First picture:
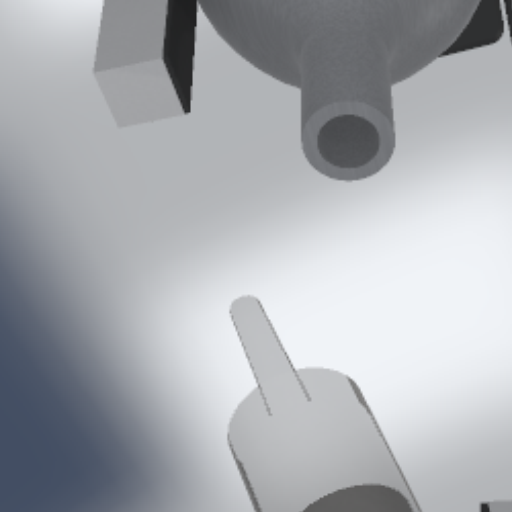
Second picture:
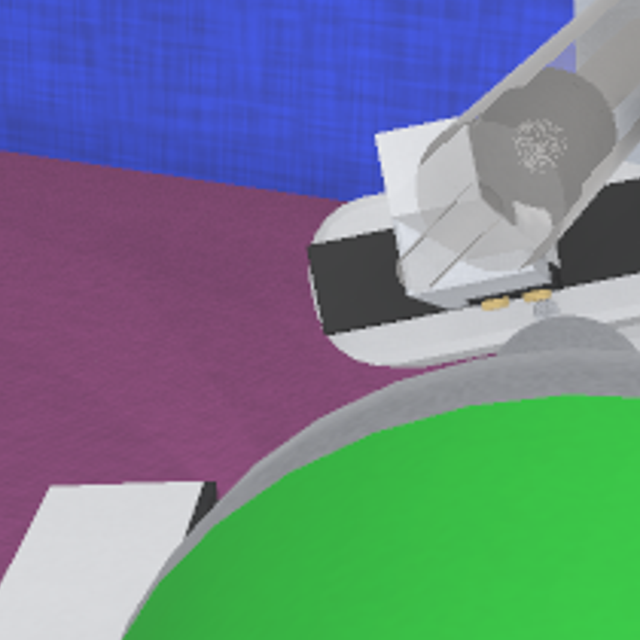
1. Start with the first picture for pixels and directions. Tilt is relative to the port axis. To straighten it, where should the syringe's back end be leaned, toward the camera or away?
It should be leaned away from the camera.
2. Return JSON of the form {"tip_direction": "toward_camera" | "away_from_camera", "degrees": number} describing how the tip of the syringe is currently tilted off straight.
{"tip_direction": "away_from_camera", "degrees": 4.0}
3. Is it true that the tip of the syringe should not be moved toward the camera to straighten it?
No
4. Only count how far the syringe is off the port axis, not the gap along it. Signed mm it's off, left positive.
14.9 mm
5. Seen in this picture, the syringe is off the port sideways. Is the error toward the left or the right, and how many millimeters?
Toward the left, 14.9 mm
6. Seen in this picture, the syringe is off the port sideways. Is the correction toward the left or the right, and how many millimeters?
Toward the right, 14.9 mm
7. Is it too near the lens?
No
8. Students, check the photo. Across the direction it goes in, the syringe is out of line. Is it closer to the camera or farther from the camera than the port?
Farther
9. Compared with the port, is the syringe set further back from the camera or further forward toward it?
Further back
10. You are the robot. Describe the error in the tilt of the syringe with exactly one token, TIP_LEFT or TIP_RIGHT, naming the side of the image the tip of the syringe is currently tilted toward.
TIP_LEFT
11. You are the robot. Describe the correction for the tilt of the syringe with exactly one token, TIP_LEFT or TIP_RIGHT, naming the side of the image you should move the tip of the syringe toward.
TIP_RIGHT
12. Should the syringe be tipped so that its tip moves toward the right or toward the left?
Its tip should move toward the right.
